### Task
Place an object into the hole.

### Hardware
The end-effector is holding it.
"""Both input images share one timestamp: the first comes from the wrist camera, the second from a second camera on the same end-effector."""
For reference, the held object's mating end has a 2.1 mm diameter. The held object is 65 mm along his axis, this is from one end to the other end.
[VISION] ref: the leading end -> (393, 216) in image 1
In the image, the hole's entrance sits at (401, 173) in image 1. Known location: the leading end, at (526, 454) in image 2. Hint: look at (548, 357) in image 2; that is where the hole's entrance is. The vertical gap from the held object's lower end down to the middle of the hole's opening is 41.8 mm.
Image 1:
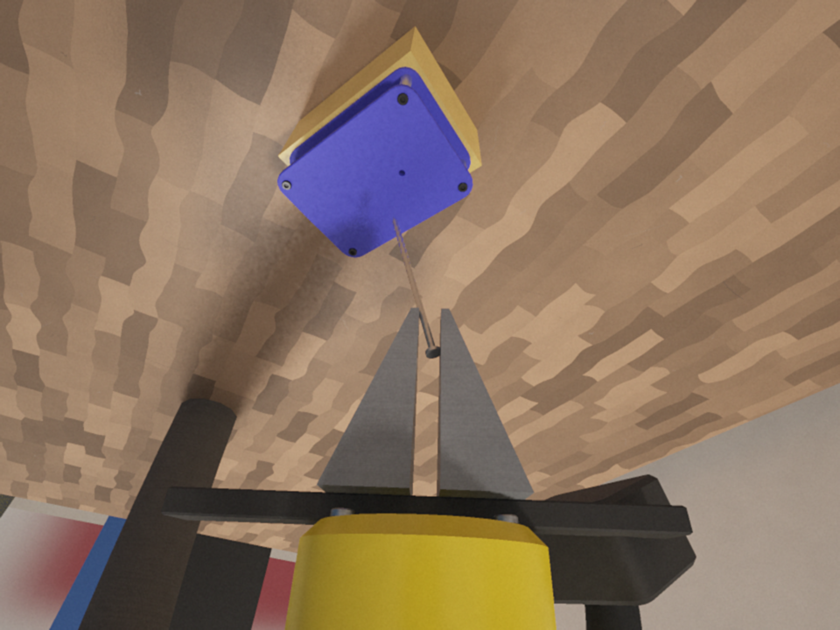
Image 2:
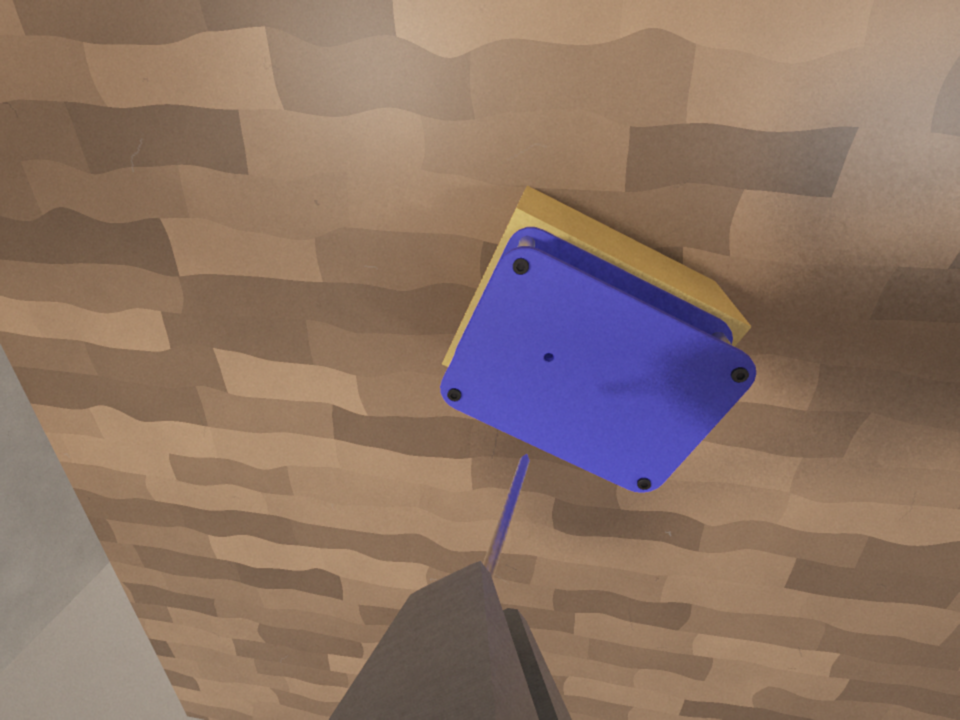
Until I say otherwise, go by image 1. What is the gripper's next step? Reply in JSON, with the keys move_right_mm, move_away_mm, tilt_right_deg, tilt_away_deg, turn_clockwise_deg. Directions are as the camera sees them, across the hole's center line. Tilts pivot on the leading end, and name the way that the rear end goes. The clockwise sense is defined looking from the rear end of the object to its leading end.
{"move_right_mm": 0.9, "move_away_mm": 3.9, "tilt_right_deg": -15, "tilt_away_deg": -1, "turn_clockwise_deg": 0}
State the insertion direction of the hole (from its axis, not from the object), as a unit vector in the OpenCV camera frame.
[0.03, -0.71, 0.70]
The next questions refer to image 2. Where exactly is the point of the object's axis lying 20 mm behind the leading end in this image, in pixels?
(511, 500)
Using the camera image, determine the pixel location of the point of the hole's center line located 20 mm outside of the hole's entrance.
(546, 394)
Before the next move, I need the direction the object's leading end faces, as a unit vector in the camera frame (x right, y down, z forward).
[0.22, -0.23, 0.95]
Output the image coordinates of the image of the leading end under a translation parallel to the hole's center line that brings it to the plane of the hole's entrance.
(537, 363)
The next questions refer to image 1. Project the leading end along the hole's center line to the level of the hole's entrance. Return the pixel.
(401, 165)
